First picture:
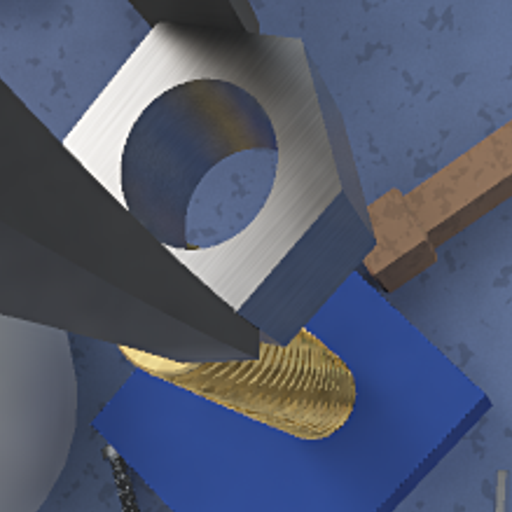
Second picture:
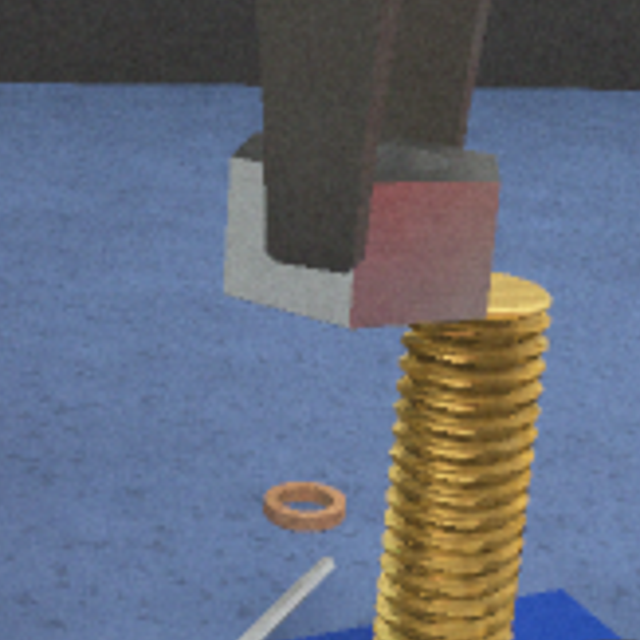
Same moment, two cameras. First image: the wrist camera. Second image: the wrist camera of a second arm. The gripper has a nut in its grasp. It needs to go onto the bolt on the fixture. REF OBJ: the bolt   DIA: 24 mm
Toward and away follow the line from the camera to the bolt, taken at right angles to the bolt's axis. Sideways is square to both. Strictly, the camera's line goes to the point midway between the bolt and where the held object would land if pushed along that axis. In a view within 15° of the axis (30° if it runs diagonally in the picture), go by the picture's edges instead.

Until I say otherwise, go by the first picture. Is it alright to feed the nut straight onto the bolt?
No. Shift the nut 20 mm toward the bottom of the picture and 4 mm to the far side. Then push it straight on.
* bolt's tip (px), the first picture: (167,307)
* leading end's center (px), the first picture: (252,221)
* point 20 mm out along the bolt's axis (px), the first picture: (100,267)
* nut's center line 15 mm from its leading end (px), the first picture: (213,181)
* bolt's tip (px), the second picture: (480,287)
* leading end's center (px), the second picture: (360,287)
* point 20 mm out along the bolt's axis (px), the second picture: (493,163)
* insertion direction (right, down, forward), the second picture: [-0.10, 0.97, 0.20]
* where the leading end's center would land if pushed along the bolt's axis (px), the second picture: (360,289)
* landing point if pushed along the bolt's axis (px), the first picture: (253,222)
